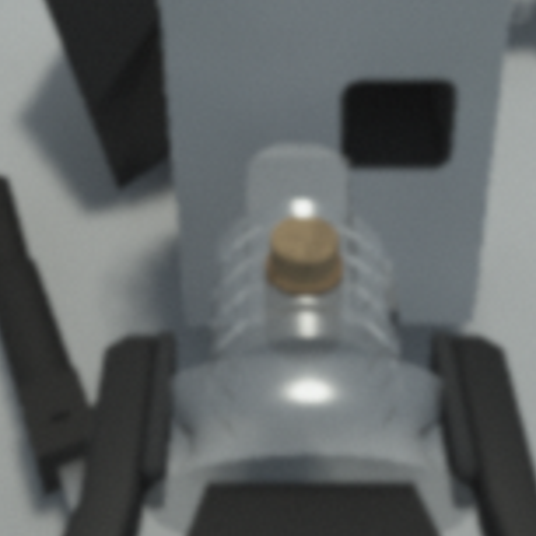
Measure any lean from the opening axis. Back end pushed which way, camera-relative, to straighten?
Away from the camera.

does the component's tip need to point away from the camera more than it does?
no

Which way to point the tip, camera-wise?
Toward the camera.

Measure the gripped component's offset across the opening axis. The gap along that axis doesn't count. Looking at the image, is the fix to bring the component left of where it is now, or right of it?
The fix is to bring it right.

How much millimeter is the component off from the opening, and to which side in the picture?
14 mm to the left

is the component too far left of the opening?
yes
